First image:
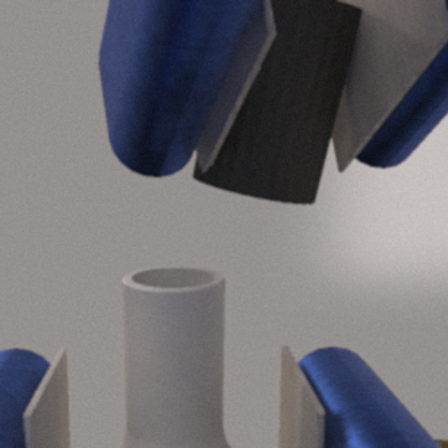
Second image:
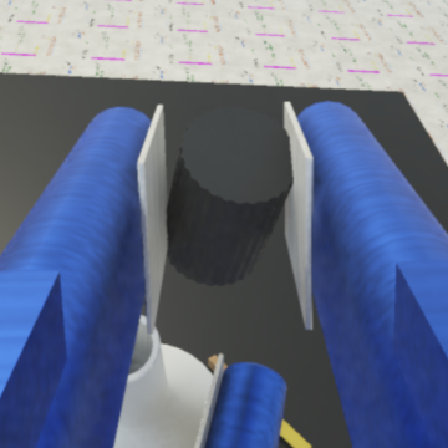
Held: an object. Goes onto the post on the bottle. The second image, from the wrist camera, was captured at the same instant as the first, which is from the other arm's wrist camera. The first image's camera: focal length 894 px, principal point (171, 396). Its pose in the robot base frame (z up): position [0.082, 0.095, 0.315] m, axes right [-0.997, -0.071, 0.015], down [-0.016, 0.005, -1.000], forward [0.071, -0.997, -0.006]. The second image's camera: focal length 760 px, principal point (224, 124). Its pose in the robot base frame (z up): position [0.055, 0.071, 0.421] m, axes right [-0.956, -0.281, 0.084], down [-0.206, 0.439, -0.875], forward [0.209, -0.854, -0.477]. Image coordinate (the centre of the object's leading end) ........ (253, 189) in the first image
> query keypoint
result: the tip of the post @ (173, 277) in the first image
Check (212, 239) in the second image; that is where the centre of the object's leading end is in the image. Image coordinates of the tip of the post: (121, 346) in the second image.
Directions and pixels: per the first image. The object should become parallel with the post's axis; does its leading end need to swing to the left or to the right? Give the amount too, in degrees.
right, 11.3°
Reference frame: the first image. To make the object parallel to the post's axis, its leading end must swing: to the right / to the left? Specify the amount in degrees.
right, 11.3°
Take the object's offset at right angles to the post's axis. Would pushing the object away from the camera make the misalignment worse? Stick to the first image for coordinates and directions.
Yes
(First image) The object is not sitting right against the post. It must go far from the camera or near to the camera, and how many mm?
Near to the camera, by 18.6 mm.
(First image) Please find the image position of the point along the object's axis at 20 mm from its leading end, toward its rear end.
(287, 35)
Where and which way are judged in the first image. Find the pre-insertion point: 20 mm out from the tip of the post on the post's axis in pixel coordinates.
(172, 105)
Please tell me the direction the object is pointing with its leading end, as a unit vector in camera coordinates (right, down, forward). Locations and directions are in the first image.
[-0.19, 0.92, 0.35]
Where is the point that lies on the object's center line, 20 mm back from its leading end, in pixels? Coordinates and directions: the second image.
(234, 171)
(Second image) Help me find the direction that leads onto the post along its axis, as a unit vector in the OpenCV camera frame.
[0.02, 0.66, 0.75]
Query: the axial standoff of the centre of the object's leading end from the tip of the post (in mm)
7.9 mm
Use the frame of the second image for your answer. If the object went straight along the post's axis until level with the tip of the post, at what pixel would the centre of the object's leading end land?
(213, 263)
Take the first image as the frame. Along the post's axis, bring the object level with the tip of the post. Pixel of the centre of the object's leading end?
(252, 246)
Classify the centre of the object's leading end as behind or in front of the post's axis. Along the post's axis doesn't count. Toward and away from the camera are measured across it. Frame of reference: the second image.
behind
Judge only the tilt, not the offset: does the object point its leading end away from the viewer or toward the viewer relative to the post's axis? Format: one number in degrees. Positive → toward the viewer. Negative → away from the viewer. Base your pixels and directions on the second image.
-4.3
